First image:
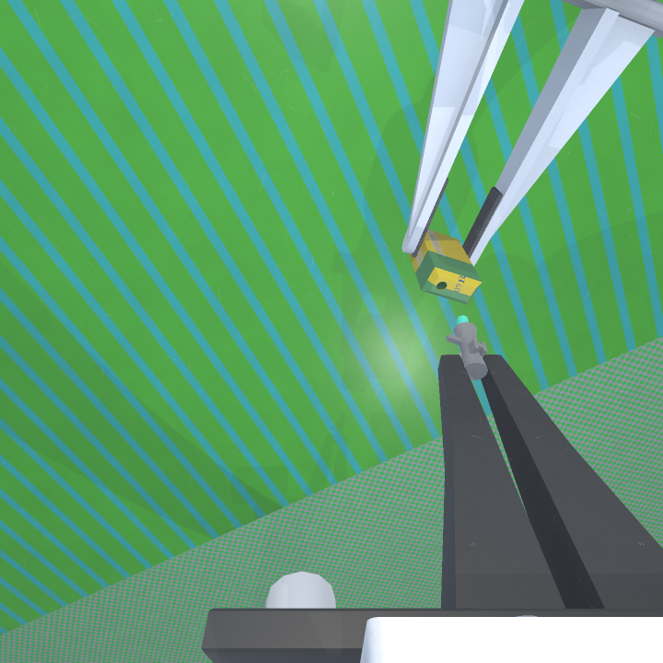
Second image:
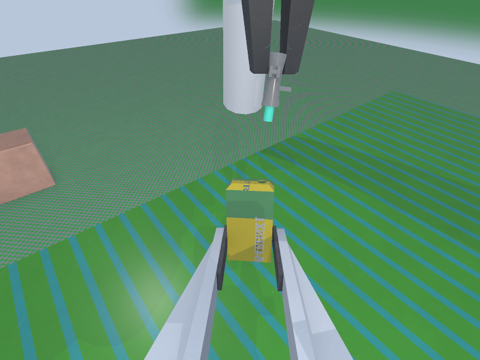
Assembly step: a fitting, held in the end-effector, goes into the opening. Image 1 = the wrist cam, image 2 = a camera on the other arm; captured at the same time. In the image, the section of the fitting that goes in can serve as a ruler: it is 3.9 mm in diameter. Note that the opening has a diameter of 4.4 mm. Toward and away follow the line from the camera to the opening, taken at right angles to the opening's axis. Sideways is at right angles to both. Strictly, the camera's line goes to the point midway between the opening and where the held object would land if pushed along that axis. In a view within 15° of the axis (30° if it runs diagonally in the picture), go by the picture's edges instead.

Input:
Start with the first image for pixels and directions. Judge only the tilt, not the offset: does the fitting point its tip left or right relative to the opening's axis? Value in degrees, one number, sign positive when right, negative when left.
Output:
6
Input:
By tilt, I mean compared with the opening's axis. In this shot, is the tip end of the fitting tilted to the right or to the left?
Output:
It's tilted to the right.
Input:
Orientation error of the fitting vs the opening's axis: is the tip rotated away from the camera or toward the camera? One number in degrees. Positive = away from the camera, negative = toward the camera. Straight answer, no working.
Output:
4
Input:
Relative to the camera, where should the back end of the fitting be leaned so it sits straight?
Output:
Away from the camera
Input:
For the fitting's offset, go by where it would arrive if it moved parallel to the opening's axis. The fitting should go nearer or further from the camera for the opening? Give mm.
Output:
Further, 5 mm.
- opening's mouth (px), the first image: [441, 286]
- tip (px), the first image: [462, 319]
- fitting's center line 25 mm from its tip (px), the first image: [474, 368]
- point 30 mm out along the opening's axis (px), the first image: [459, 330]
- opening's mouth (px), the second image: [261, 181]
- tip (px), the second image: [267, 121]
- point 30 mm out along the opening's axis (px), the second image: [263, 119]
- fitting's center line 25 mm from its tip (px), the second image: [276, 57]
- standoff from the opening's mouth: 0.030 m
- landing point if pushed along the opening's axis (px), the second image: [265, 185]
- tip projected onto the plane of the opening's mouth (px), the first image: [443, 275]
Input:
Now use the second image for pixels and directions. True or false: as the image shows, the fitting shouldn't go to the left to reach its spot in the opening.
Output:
False
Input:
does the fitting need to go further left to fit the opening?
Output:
yes
